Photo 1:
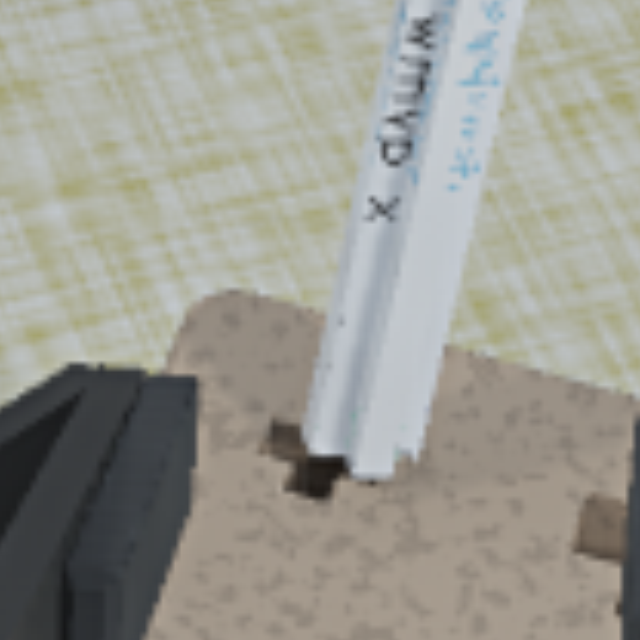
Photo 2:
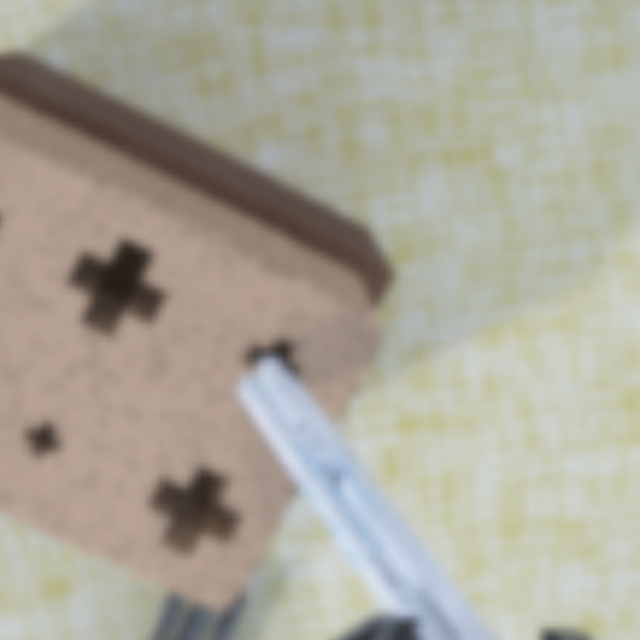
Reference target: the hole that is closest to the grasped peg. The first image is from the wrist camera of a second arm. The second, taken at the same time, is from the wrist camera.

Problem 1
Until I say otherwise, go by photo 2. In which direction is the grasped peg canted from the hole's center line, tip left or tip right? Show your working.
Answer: Tip at (264, 382)
50 mm back along its center line: (400, 570)
If it were straight, that would be at (271, 507)
The difference has a component of 128.0 px right
At about 9.19 px/mm, that's 128.0 / 9.19 = 13.9 mm
Its back end leans asin(13.9 / 50) = 16° that way, so its tip points left
=> left

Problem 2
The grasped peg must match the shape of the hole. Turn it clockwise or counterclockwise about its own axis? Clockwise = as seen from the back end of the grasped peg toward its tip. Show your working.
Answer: Across its tip, its midline runs from (241, 384) to (285, 380)
Matched to the hole, that would run from (244, 374) to (282, 389)
So it's rolled about 26° counterclockwise
=> clockwise

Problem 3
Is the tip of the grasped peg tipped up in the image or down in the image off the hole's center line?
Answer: up

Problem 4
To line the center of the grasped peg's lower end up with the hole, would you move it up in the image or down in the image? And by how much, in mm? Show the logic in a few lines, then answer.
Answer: Tip at (264, 382), hole at (273, 365)
Gap along the axis ≈ 1.2 mm
Pushed straight in, it lands at (263, 379)
Its miss has a component of 13.9 px down in the image
Scale that way ≈ 6.77 px/mm
Offset = 13.9 / 6.77 = 2.1 mm
=> up, 2.1 mm

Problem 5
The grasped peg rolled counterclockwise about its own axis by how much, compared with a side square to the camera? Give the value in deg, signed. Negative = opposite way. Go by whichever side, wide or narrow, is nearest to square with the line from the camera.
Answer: -35

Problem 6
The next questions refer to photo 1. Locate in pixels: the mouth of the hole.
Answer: (322, 450)

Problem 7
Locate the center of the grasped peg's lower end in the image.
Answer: (358, 450)

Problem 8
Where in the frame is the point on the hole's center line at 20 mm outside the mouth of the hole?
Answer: (343, 256)

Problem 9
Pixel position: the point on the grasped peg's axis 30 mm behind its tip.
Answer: (447, 59)

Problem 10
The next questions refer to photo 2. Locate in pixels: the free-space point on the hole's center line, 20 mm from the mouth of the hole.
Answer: (276, 404)

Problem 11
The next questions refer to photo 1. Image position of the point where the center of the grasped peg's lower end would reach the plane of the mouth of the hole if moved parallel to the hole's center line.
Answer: (357, 461)
